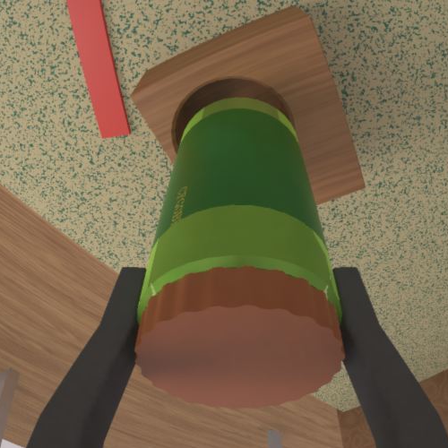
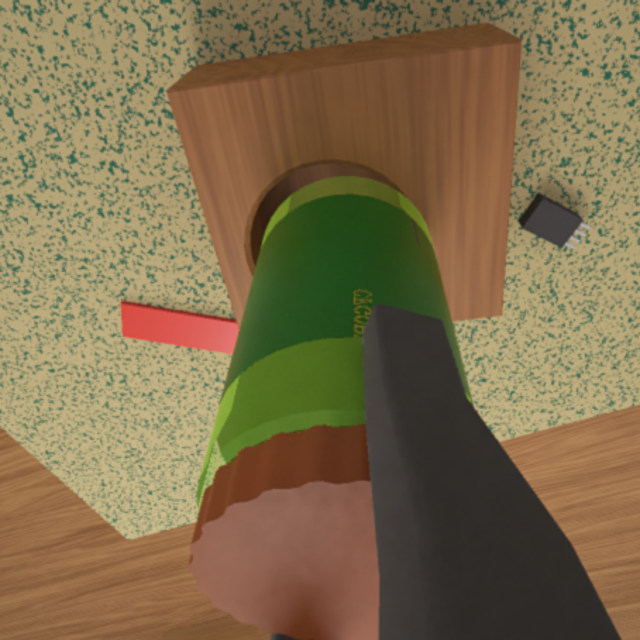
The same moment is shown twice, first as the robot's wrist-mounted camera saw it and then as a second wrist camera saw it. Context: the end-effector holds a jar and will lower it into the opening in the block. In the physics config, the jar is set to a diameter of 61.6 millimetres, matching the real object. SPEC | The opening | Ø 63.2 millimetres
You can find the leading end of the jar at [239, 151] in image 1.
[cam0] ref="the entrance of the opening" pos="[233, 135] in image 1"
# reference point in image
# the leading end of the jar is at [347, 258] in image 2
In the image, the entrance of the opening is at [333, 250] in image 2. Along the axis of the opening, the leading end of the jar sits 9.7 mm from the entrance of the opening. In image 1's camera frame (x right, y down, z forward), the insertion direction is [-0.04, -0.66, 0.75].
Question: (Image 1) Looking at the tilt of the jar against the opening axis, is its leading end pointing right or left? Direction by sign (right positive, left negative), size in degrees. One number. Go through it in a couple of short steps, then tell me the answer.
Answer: Leading end at [239, 151]
50 mm back along its center line: [239, 208]
If it were straight, that would be at [244, 208]
The difference has a component of 4.6 px left
At about 2.41 px/mm, that's 4.6 / 2.41 = 1.9 mm
Its back end leans asin(1.9 / 50) = 2° that way, so its leading end points right
Answer: 2

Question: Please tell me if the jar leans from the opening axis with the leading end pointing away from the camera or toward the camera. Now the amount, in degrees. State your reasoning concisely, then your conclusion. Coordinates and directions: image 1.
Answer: If it were straight, the jar would be seen about 29° from end-on
It's seen about 28° from end-on
Its back end leans 29 - 28 = 1° toward the camera, so its leading end points away from the camera
Answer: 1° away

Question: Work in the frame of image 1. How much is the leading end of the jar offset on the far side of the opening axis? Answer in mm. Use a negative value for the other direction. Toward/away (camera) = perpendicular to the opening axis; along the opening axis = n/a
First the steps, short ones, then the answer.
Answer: Image 1: leading end at [239, 151], opening at [233, 135]
Image 2: leading end at [347, 258], opening at [333, 250]
Let g be the gap along the axis, d the offset away from image 1's camera, and s the offset to the right in image 1
s ≈ 2.7 mm
In image 1 it looks 8.6 mm out along the axis: 0.44 g + 0.9 d - 0.01 s = 8.6
In image 2 it looks 5.3 mm across the axis (right is positive): 0.98 d + 0.21 s = 5.3
Solving: g = 9.7 mm, d = 4.8 mm
Answer: 4.8
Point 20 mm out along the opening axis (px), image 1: [234, 152]
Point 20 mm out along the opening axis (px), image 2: [332, 276]
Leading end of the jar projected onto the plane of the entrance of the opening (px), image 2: [347, 247]
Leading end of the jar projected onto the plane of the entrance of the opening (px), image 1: [238, 142]

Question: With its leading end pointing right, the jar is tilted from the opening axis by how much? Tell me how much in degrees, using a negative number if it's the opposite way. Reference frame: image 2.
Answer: 1
